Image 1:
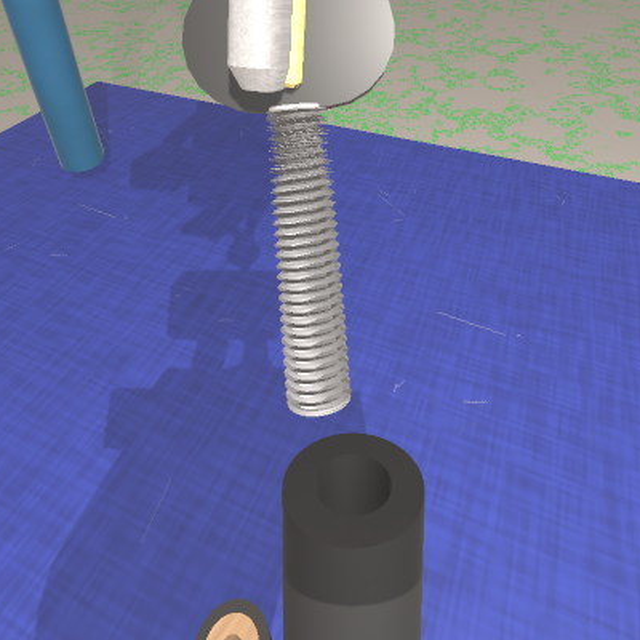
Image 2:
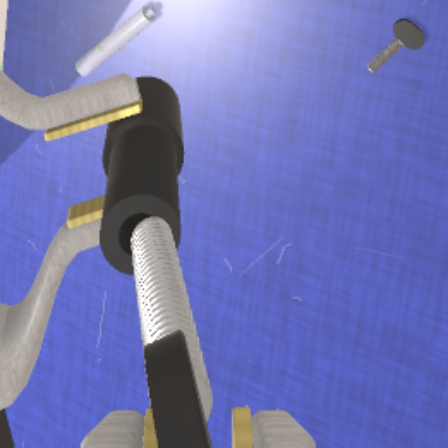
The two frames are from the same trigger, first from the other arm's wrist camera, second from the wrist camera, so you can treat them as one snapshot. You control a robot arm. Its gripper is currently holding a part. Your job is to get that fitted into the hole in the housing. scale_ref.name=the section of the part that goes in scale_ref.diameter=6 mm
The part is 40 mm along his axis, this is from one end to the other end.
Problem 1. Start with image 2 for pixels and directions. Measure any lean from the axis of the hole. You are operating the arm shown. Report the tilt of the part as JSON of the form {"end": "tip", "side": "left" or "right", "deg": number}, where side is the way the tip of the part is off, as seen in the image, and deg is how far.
{"end": "tip", "side": "left", "deg": 7}
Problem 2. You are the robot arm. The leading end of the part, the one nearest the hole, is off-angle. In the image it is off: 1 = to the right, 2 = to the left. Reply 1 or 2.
2
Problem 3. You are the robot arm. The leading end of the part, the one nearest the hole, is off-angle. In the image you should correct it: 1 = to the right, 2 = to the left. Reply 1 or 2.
1
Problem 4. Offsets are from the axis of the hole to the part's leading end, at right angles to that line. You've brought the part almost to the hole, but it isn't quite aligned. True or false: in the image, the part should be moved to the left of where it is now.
True
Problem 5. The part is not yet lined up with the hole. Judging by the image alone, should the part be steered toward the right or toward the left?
Toward the left
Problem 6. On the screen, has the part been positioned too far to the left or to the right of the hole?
It has been positioned too far to the right.
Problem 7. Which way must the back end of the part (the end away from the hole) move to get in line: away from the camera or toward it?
Away from the camera
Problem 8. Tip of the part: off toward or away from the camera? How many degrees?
Away, 7°
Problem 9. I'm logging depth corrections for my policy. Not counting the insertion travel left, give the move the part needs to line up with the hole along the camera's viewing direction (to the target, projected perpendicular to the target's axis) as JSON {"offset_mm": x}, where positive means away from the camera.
{"offset_mm": 4}
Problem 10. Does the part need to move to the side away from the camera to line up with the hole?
Yes
